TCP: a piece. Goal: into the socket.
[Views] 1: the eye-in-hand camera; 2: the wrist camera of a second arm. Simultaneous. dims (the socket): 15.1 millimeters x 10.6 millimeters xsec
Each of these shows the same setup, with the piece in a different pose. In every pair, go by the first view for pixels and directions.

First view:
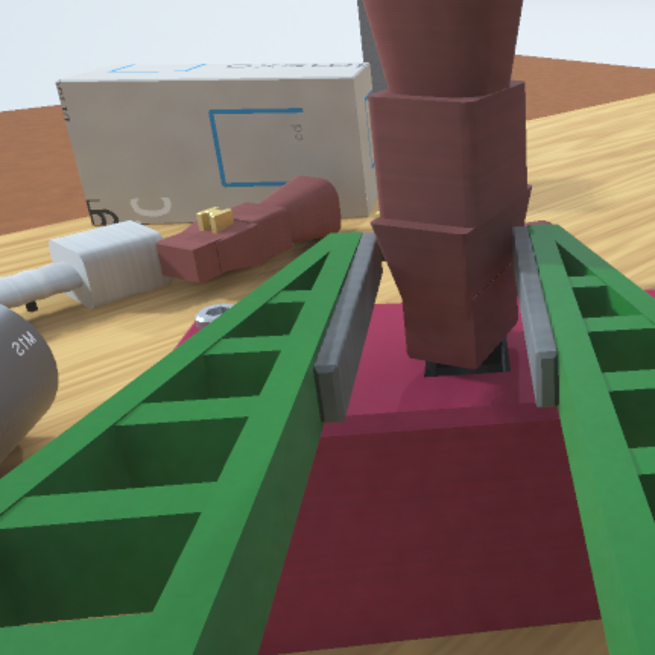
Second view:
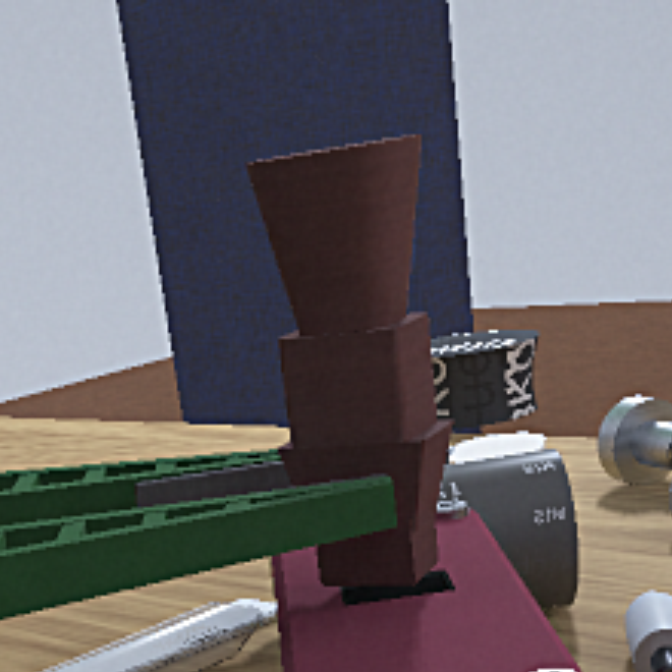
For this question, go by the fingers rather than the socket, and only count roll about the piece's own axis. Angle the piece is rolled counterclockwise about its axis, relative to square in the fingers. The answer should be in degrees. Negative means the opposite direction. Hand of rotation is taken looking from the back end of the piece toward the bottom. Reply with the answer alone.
-25.9
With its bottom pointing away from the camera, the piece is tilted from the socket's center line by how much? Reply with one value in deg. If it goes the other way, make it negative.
0.0
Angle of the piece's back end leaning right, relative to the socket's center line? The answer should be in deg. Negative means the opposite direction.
0.0
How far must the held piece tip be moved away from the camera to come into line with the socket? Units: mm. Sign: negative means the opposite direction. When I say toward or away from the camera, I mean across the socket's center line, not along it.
2
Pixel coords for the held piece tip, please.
x=465, y=340
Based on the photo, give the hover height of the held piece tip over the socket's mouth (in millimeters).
2 mm

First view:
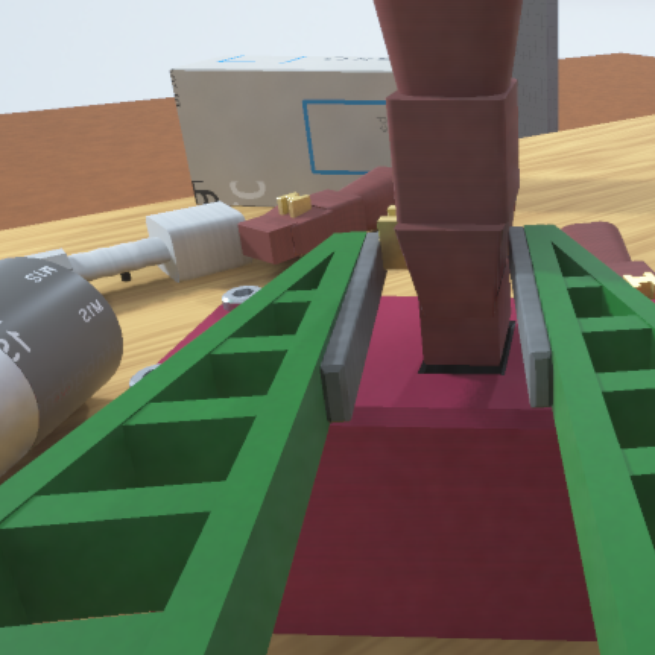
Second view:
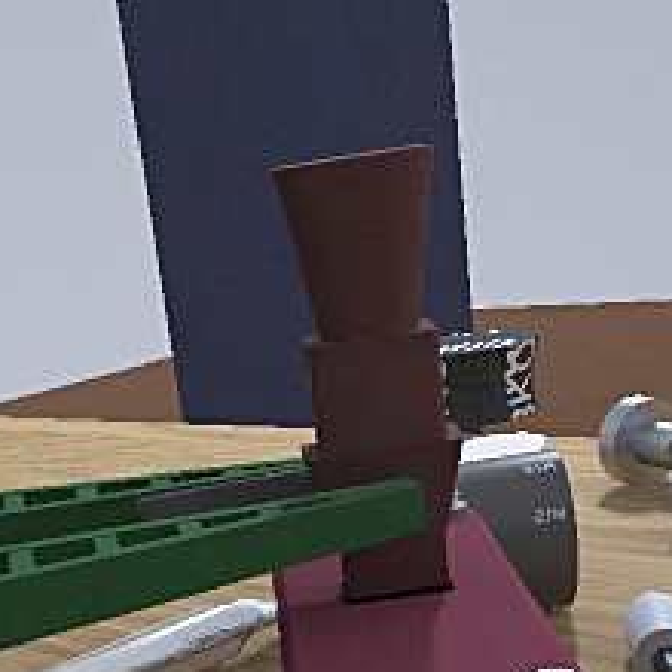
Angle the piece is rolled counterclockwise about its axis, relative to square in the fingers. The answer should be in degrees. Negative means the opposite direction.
-9.2
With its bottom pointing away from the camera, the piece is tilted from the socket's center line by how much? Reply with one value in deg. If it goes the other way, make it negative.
0.1
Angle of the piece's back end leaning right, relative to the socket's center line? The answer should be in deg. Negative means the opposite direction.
0.0
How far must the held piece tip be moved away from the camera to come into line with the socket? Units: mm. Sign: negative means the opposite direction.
0
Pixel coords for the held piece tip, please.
x=470, y=340
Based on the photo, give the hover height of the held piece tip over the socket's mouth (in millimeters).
1 mm

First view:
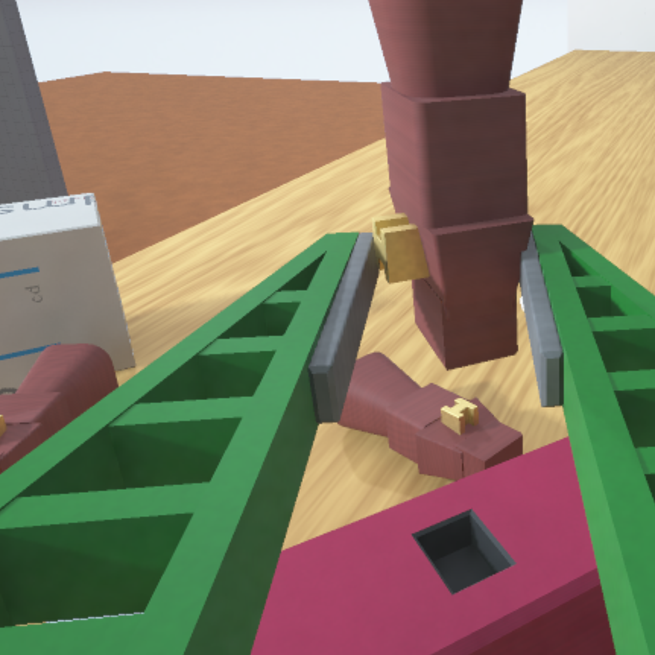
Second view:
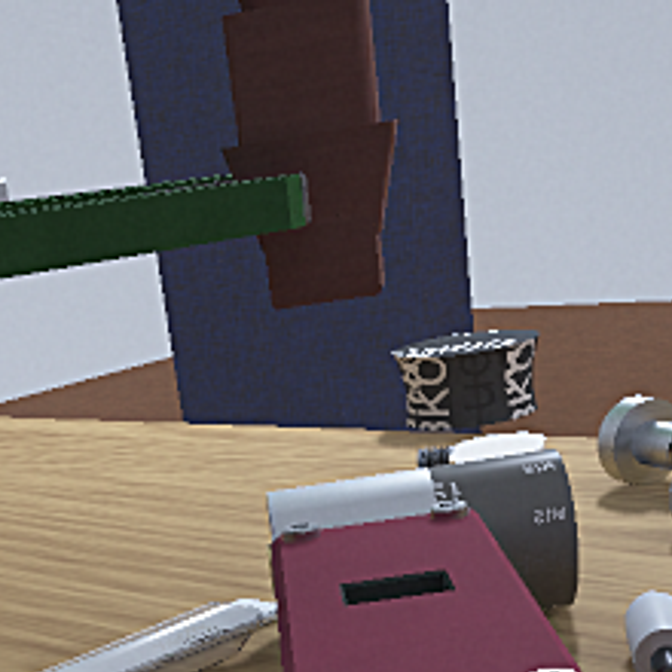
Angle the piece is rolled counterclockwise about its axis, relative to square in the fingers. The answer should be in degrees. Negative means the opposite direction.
18.8
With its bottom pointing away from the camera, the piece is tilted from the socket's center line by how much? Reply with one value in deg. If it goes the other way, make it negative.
0.0
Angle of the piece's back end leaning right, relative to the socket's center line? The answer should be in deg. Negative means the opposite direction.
0.0
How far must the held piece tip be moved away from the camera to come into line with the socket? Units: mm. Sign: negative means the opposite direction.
4
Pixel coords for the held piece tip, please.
x=464, y=340
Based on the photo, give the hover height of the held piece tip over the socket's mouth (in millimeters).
42 mm

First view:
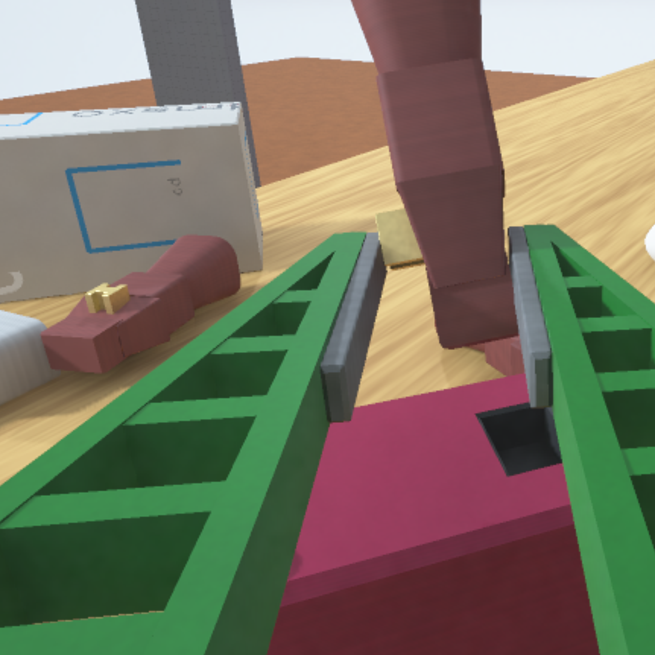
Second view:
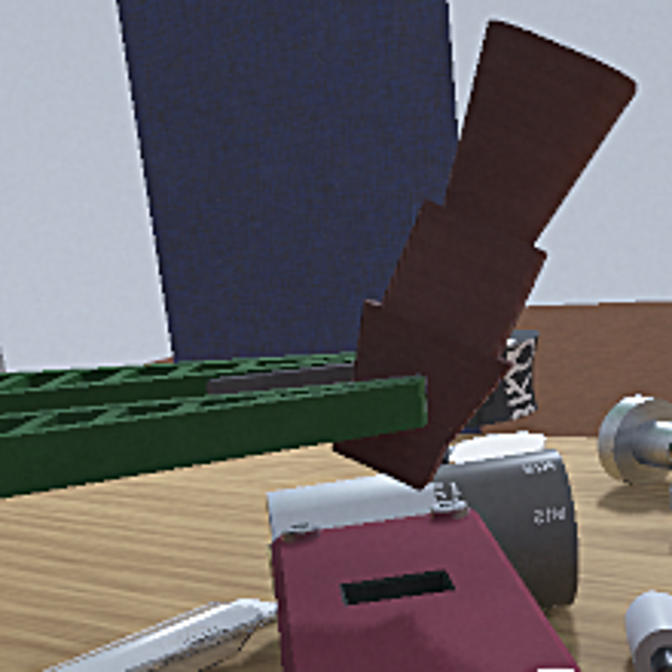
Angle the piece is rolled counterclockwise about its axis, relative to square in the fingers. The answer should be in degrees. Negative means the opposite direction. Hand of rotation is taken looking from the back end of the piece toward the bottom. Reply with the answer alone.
-2.1
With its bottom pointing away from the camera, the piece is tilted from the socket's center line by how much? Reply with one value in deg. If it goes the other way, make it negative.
-29.4
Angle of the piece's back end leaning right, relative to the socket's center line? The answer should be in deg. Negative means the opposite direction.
-9.0
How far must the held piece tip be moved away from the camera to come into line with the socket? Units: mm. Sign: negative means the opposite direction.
2
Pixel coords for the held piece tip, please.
x=483, y=341
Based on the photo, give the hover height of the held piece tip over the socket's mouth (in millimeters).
16 mm

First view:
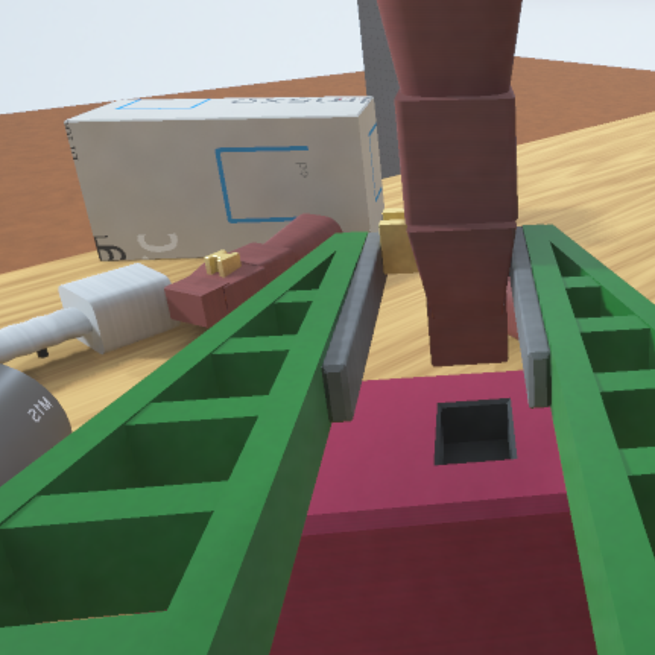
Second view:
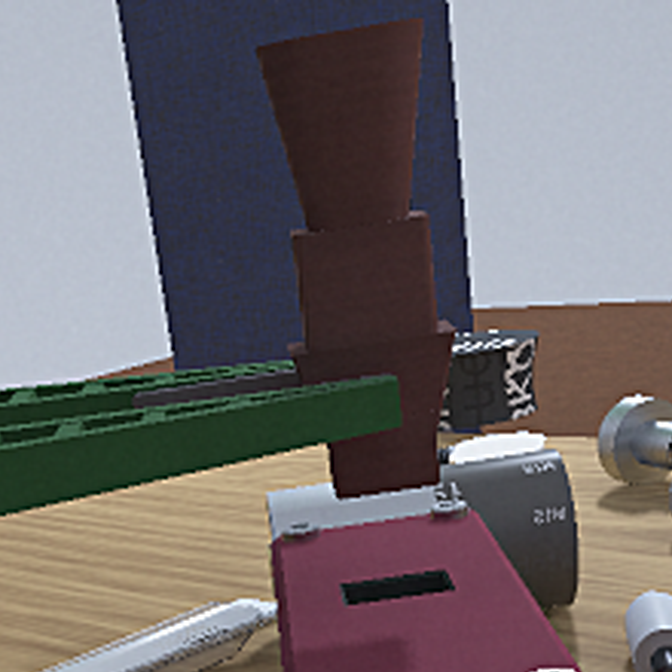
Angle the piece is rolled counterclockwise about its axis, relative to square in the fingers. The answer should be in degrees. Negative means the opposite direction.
0.0
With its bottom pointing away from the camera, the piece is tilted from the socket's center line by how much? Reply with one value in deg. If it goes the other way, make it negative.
0.0
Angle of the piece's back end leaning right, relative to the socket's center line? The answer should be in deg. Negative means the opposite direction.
0.0
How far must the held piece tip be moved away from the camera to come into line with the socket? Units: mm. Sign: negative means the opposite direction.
0
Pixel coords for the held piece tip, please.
x=469, y=340
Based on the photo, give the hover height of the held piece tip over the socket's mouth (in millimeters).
15 mm

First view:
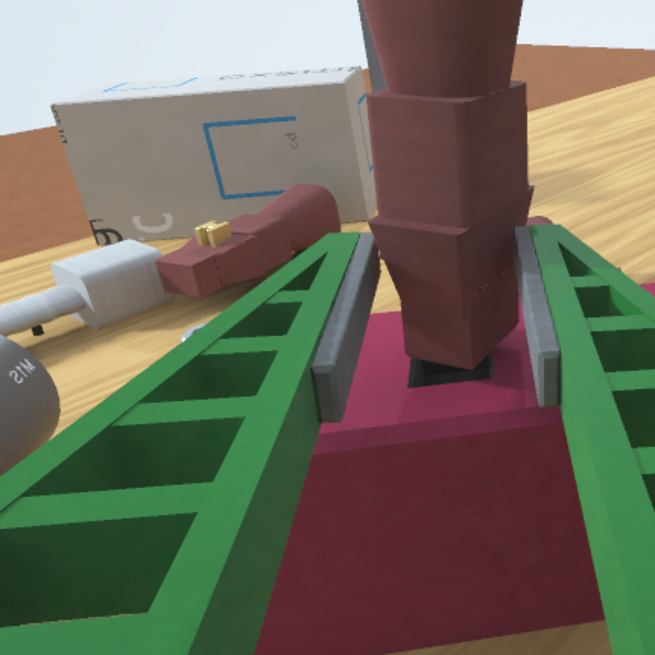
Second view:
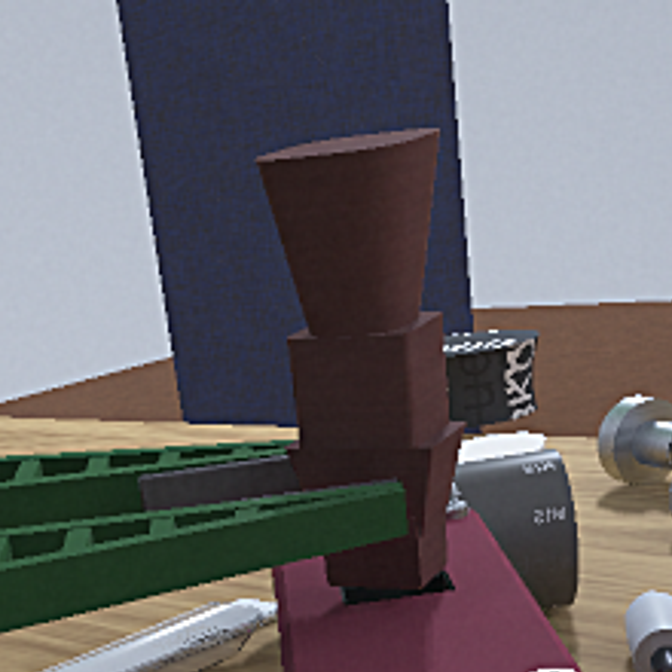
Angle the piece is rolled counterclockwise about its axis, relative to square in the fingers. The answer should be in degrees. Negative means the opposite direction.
-28.8
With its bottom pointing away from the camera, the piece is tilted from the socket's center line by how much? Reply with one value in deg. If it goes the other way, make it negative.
-0.3
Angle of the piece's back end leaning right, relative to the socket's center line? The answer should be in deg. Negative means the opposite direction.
3.6
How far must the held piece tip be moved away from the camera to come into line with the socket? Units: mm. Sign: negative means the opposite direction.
1
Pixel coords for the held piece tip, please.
x=465, y=340
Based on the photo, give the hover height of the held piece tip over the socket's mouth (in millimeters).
3 mm
